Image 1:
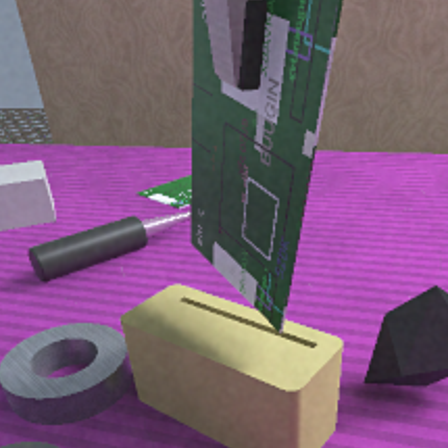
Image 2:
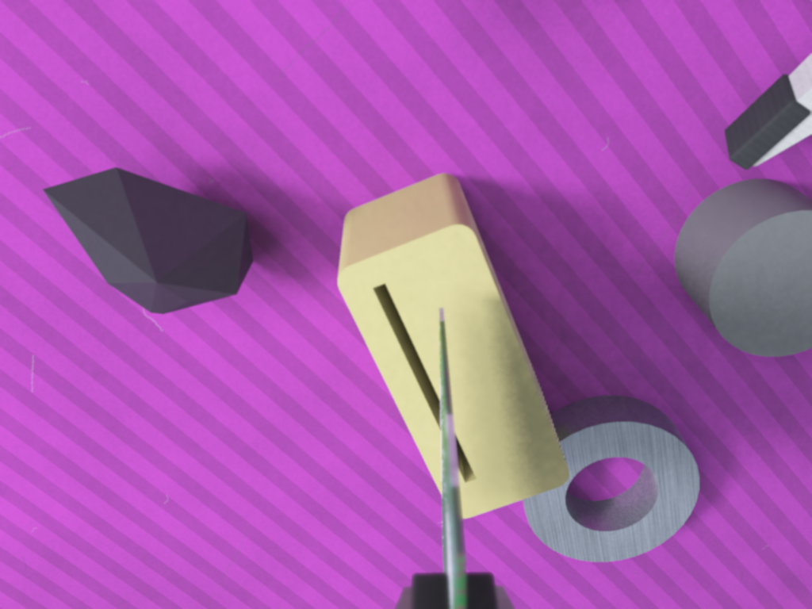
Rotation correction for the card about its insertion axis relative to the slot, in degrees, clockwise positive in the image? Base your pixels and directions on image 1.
-21
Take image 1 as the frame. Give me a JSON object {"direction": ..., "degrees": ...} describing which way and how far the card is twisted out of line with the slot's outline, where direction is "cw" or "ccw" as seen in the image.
{"direction": "cw", "degrees": 21}
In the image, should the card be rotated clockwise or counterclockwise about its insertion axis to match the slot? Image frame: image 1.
counterclockwise
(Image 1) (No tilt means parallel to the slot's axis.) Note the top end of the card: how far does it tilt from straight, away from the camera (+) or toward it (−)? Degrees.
-7°
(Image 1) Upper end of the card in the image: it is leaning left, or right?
right
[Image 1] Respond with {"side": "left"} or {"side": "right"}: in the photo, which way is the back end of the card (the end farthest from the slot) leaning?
{"side": "right"}
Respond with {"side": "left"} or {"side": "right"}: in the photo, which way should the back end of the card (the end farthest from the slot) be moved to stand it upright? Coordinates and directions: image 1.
{"side": "left"}
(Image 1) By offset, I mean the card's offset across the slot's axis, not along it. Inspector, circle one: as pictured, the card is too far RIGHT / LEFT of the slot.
Left
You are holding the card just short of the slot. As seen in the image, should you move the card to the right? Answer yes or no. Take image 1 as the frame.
Yes
